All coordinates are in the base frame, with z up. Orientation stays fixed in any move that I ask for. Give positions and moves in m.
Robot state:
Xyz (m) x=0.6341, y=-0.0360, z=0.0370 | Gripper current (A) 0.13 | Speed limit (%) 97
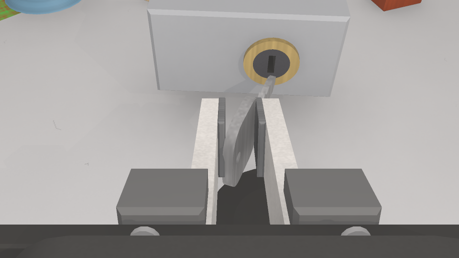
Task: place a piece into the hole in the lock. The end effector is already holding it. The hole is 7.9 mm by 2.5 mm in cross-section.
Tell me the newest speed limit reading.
97%
